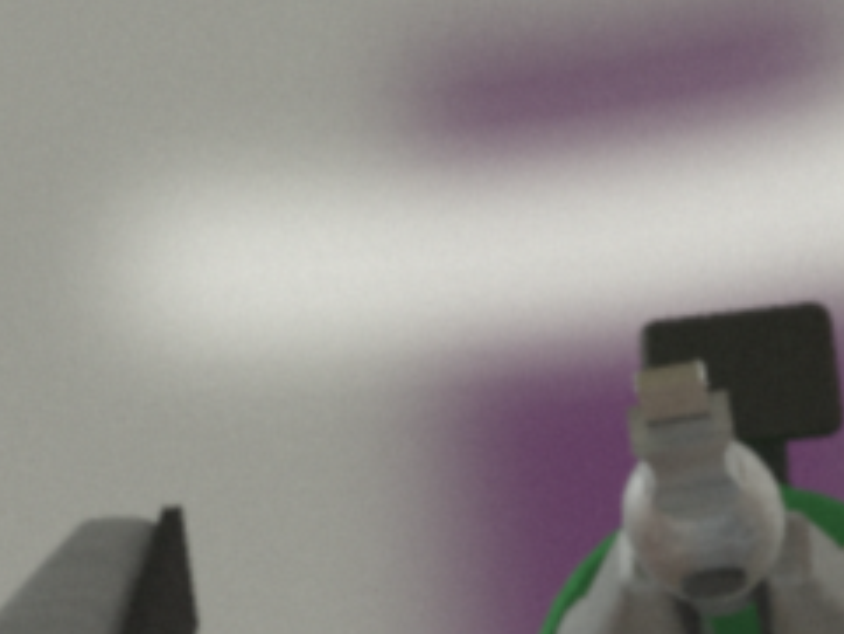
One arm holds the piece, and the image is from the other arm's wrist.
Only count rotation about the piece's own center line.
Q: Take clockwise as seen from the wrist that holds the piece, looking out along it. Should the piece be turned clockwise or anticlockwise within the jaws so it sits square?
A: anticlockwise
